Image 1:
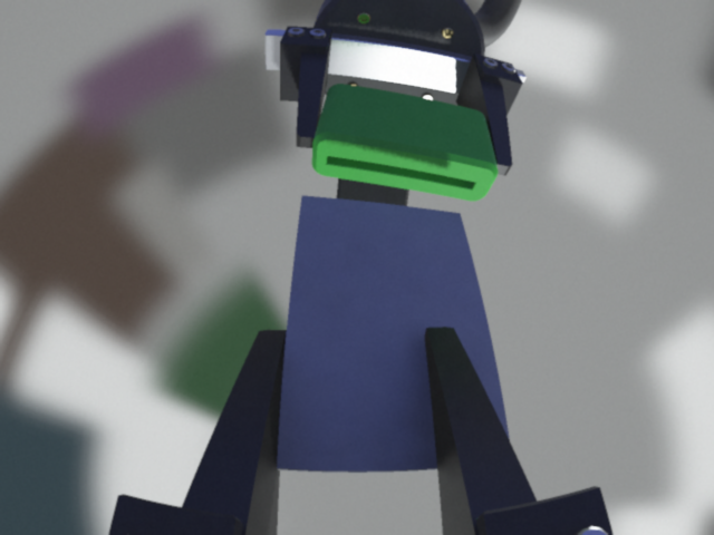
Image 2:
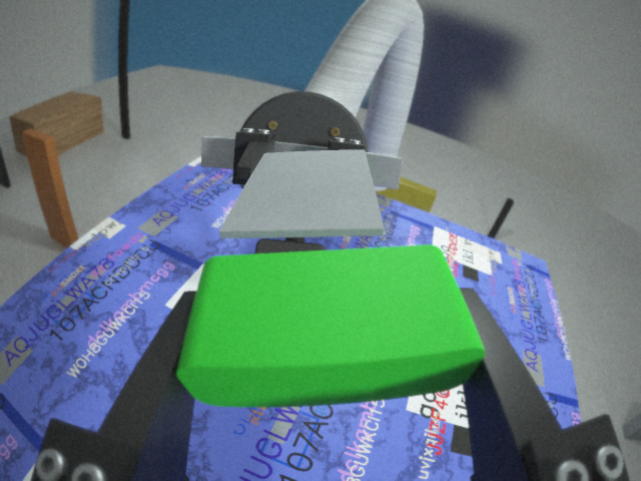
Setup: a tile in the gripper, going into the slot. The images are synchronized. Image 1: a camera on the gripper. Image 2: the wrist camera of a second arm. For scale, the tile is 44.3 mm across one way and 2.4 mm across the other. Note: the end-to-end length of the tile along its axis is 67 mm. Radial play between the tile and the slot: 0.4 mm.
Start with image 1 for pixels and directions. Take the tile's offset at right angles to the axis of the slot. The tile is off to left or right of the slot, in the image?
Left
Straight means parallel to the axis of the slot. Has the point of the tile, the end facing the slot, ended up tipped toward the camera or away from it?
Away from it
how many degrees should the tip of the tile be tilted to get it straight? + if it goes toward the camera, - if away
+6°
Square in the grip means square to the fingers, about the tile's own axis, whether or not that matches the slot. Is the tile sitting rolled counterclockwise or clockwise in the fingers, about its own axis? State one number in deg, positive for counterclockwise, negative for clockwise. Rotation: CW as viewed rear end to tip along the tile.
-9
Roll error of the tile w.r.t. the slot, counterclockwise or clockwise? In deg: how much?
clockwise, 1°
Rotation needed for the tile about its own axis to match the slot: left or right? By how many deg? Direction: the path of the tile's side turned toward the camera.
left, 1°
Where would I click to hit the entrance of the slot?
(402, 172)
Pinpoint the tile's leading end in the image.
(383, 206)
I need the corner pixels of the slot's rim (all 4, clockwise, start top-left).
(327, 156), (475, 182), (472, 189), (326, 164)
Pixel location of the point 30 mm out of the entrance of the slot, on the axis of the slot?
(400, 257)
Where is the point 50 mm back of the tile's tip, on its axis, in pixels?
(397, 385)
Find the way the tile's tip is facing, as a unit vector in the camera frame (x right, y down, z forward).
[-0.02, -0.79, 0.61]
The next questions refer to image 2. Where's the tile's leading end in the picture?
(299, 233)
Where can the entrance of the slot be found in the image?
(321, 272)
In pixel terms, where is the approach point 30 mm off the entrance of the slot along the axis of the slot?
(315, 201)
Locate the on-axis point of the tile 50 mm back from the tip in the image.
(311, 166)
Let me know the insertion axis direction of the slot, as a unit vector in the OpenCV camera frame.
[0.05, 0.64, -0.77]
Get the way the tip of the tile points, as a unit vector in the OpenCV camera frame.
[-0.04, 0.55, -0.84]
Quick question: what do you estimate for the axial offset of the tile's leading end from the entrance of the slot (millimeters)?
13.6 mm
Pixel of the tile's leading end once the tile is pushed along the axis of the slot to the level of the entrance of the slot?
(299, 270)
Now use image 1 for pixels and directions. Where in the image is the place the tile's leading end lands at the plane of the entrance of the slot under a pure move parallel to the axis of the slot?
(385, 171)
